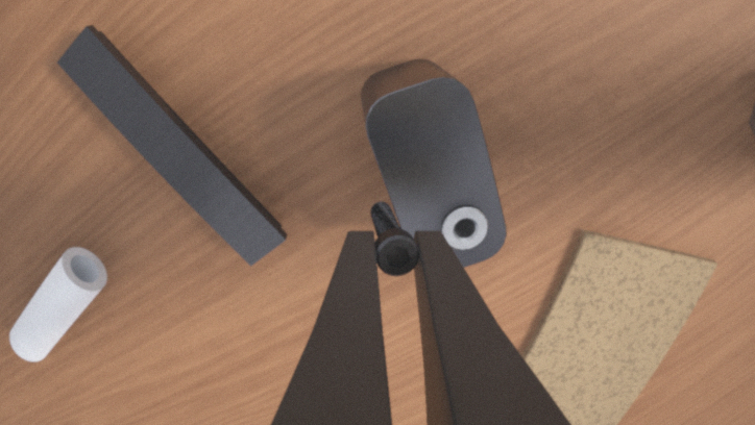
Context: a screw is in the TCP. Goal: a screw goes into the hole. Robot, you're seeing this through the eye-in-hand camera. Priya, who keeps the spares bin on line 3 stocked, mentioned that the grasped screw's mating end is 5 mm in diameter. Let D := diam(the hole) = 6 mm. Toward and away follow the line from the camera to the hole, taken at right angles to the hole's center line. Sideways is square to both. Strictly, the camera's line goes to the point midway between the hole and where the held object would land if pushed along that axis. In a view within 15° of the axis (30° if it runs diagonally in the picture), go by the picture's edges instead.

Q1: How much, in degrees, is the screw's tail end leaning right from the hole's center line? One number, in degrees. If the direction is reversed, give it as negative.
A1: 5
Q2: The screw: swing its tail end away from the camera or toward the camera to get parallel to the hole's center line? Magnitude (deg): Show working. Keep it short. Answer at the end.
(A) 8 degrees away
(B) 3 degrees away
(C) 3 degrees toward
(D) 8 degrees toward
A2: If it were straight, the screw would be seen about 25° from end-on
It's seen about 17° from end-on
Its tail end leans 25 - 17 = 8° toward the camera, so its tip points away from the camera
Answer: A
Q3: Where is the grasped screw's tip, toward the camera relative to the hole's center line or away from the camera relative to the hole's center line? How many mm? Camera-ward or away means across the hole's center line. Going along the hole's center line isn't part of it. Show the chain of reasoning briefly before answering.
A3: Tip at (380, 211), hole at (465, 229)
Gap along the axis ≈ 15.4 mm
Pushed straight in, it lands at (376, 186)
Its miss has a component of 70.7 px toward the camera
Scale that way ≈ 3.36 px/mm
Offset = 70.7 / 3.36 = 21.0 mm
Answer: 21.0 mm toward
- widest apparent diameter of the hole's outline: 22 px
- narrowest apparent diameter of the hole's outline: 19 px
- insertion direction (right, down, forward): [0.02, -0.44, 0.90]
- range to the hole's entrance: 13.6 cm
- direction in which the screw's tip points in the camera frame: [-0.01, -0.30, 0.96]
